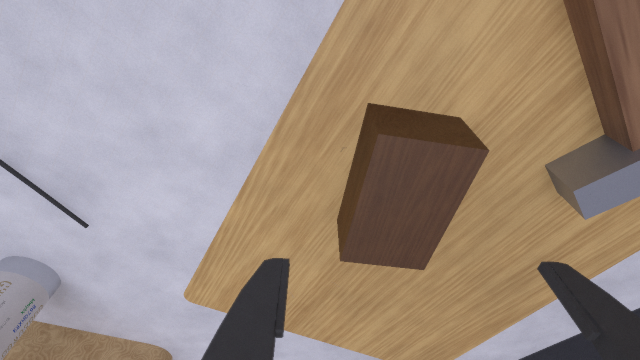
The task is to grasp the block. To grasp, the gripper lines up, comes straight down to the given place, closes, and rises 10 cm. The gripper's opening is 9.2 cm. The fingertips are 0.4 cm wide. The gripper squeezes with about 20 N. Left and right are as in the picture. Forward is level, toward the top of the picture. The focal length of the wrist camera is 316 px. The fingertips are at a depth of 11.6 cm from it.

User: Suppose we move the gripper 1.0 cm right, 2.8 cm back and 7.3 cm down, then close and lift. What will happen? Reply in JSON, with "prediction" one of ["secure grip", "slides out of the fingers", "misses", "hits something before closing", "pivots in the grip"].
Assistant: {"prediction": "secure grip"}
